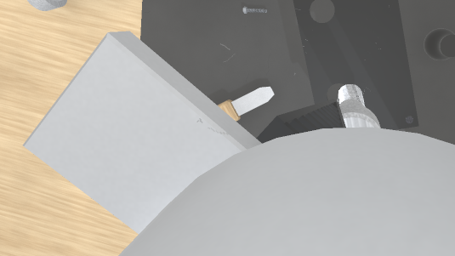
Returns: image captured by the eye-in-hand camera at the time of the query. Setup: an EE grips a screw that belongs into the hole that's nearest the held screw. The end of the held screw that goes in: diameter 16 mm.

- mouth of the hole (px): (338, 95)
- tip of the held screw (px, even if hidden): (350, 95)
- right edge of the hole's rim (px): (351, 95)
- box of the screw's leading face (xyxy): [338, 84, 361, 106]
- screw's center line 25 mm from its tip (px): (350, 105)
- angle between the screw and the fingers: 0°
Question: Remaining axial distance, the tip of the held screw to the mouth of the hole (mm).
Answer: Hard to tell when looking along the axis: roughly 0 to 19 mm. A side view would help.
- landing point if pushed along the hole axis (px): (351, 93)
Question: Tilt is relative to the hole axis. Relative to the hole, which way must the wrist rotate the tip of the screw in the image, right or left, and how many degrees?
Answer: Right, 5 degrees
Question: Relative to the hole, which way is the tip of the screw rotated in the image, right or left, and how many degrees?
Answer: Left, 5 degrees
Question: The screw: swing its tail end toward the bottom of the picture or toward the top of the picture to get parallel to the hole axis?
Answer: up
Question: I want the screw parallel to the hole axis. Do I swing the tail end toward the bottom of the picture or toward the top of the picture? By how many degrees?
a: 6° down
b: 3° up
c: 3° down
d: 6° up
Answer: b
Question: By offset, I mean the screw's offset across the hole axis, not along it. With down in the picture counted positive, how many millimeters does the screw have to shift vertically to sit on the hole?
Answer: 2 mm
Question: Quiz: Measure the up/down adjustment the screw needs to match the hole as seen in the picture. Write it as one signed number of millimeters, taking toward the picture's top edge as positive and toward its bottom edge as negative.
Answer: -2 mm
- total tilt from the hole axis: 5°
